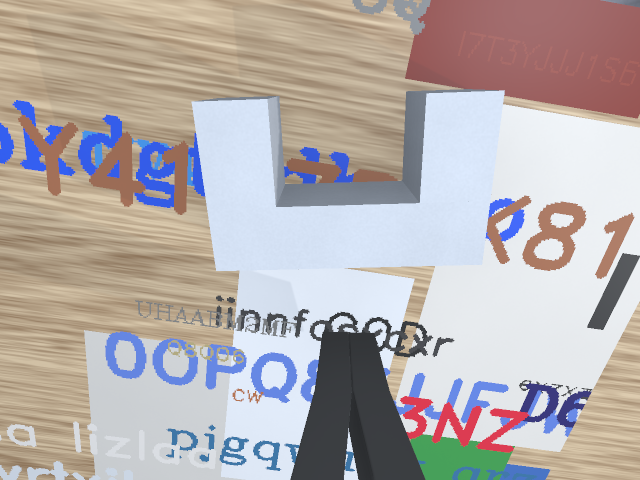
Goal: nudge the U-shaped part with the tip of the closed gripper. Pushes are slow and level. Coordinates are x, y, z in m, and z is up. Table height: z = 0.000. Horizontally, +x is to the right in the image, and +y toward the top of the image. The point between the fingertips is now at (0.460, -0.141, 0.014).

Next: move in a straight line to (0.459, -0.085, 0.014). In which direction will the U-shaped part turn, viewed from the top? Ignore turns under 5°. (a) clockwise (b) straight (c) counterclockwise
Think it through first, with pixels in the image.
The push goes from (347, 353) to (347, 202).
In the image, it goes mostly up.
The center of mass is at (345, 191).
The push's line passes through the center of mass.
Pushing up, through the center of mass, slides it with almost no turn.
Answer: b

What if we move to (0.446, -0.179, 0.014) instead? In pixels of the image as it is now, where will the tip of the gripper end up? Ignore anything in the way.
(308, 432)

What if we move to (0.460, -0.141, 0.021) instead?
(347, 364)

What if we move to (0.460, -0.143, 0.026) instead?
(348, 380)
